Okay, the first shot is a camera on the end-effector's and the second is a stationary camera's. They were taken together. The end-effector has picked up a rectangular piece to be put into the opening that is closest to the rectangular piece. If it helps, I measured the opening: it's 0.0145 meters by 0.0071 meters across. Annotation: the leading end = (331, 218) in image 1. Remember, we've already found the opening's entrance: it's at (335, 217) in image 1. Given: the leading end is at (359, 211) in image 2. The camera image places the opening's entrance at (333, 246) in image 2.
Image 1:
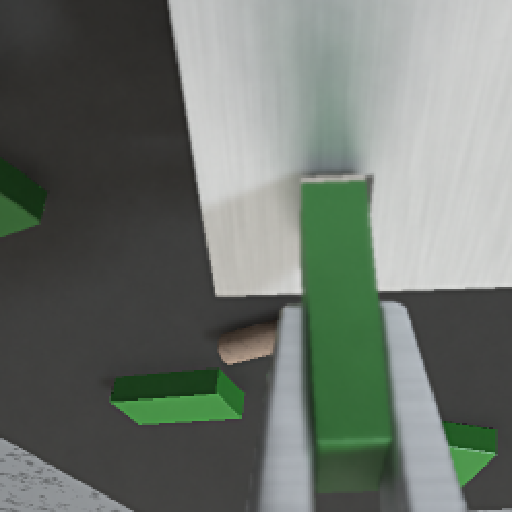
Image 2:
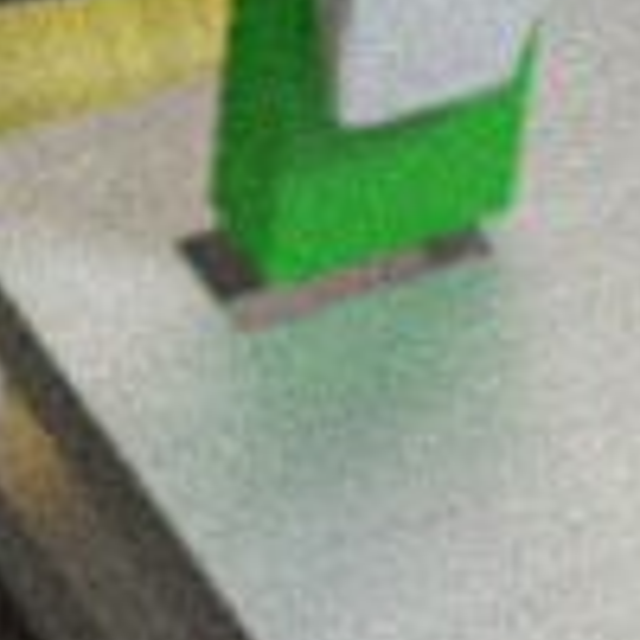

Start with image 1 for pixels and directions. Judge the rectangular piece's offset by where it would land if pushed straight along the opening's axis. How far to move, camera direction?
2 mm away from the camera.
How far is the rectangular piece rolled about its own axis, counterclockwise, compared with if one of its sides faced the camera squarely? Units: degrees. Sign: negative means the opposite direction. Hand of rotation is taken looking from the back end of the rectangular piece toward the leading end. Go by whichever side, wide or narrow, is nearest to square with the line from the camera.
-4
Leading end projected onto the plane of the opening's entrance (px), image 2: (357, 229)
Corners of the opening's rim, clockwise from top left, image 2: (170, 241), (426, 160), (497, 250), (238, 334)
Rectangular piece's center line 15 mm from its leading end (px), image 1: (341, 348)
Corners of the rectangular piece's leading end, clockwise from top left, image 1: (301, 180), (366, 177), (357, 252), (300, 254)
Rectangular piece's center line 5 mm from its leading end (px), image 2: (368, 137)
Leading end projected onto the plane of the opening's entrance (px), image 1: (330, 208)
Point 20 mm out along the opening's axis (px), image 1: (346, 391)
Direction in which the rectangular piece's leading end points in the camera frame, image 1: [-0.02, -0.88, 0.48]
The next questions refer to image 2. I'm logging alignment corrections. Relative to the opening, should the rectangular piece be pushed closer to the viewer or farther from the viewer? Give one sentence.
It should be pushed closer to the viewer.
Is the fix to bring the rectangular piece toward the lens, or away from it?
Toward the lens, 1 mm.
